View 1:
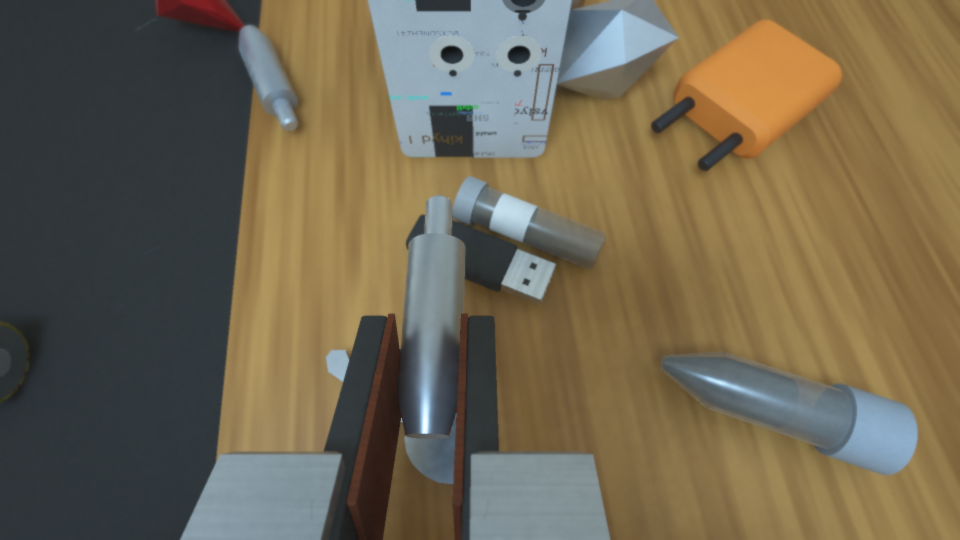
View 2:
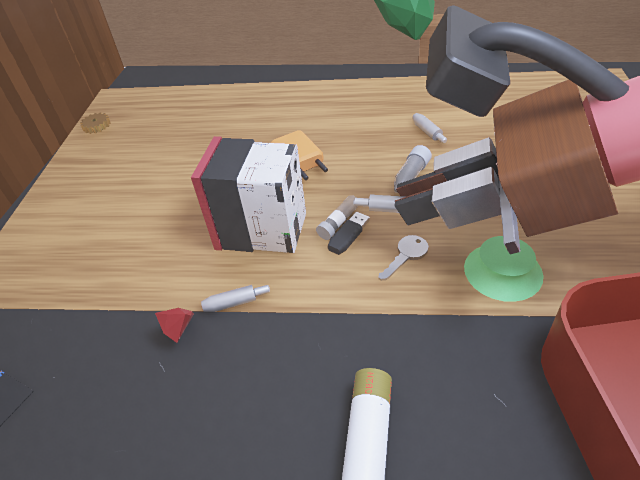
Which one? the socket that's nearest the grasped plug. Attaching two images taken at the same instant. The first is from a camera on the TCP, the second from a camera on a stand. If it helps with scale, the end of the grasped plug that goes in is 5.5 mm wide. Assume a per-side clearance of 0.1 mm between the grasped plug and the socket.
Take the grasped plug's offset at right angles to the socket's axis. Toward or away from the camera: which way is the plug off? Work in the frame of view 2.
Toward the camera
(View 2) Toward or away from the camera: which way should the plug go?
Away from the camera
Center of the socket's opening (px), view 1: (451, 54)
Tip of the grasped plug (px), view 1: (439, 200)
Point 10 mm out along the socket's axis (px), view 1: (450, 84)
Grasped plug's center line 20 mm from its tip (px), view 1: (434, 288)
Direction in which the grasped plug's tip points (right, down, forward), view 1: [0.01, -0.90, 0.43]
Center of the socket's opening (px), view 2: (292, 198)
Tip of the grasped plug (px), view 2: (353, 201)
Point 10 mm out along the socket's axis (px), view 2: (306, 199)
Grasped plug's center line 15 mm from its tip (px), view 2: (375, 203)
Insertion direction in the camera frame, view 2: [-0.98, -0.08, 0.20]
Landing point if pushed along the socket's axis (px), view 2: (292, 197)
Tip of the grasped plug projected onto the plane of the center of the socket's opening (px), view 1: (446, 48)
